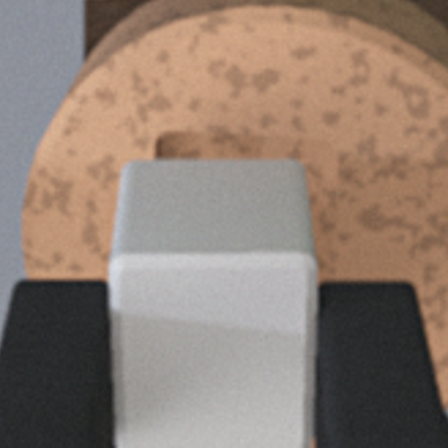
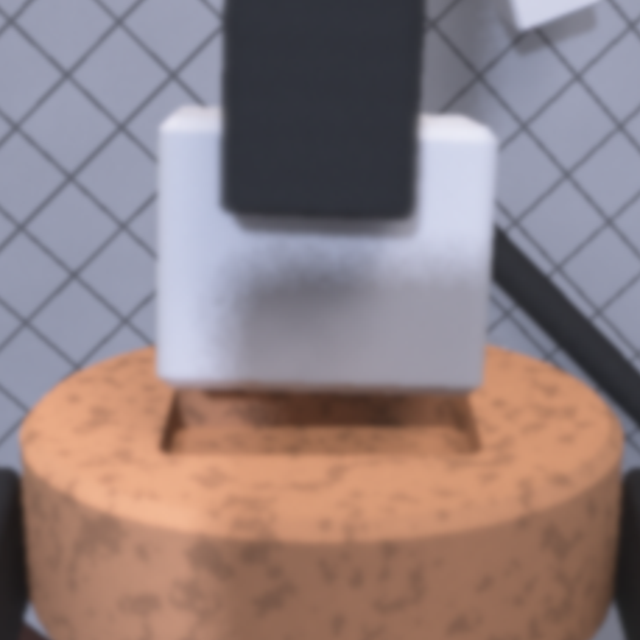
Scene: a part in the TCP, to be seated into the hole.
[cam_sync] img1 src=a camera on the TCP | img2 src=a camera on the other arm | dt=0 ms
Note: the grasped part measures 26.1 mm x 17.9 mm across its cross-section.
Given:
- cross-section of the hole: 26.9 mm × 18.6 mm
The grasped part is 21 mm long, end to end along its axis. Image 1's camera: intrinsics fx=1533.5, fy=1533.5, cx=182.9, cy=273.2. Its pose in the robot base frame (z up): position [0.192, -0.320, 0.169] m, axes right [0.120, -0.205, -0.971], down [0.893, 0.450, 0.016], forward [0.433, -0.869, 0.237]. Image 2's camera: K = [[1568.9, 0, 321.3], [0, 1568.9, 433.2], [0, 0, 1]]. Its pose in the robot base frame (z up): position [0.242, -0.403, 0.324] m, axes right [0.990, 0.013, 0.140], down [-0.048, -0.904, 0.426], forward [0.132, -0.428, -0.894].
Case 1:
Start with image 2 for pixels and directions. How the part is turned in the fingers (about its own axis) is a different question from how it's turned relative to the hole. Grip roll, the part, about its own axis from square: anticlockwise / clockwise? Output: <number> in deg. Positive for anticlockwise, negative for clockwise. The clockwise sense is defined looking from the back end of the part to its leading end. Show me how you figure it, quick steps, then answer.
Across its leading end, its midline runs from (172, 365) to (459, 374)
Square in the fingers, that would run from (173, 365) to (460, 374)
So it's rolled about 0°
Answer: 0

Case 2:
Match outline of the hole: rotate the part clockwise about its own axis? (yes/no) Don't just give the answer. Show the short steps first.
Across its leading end, its midline runs from (172, 365) to (459, 374)
Matched to the hole, that would run from (173, 364) to (460, 375)
So it's rolled about 2° anticlockwise
Answer: Yes

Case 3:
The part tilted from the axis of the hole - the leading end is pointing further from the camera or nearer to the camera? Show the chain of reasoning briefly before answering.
If it were straight, the part would be seen about 72° from end-on
It's seen about 78° from end-on
Its back end leans 78 - 72 = 6° further from the camera, so its leading end points nearer to the camera
Answer: Nearer

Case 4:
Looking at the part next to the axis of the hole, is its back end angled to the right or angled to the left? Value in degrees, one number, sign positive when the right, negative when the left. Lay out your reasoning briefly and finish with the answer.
Leading end at (317, 369)
10 mm back along its center line: (321, 251)
If it were straight, that would be at (316, 254)
The difference has a component of 4.6 px to the right
At about 12.11 px/mm, that's 4.6 / 12.11 = 0.4 mm
Its back end leans asin(0.4 / 10) = 2° that way, so its leading end points to the left
Answer: 2

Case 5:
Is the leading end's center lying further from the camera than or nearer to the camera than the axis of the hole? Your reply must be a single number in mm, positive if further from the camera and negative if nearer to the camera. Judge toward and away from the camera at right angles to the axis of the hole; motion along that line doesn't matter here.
-2.4

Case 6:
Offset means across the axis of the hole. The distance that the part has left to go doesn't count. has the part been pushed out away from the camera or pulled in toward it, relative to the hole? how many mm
pulled in toward the camera, 2.4 mm
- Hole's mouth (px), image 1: (242, 255)
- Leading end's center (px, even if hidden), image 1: (214, 273)
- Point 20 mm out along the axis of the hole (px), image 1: (224, 350)
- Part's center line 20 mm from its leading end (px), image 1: (213, 381)
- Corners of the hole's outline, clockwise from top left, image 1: (154, 129), (340, 140), (324, 373), (151, 361)
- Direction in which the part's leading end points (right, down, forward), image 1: [0.02, -0.48, 0.87]
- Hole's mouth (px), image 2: (320, 418)
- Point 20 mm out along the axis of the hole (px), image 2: (320, 189)
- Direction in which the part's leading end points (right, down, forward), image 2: [-0.04, 0.97, 0.25]
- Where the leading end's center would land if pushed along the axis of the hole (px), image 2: (317, 427)
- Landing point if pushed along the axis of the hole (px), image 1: (219, 251)

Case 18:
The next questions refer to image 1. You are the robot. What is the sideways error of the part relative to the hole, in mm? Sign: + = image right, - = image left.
-2.4 mm

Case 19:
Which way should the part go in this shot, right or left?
It should go right.
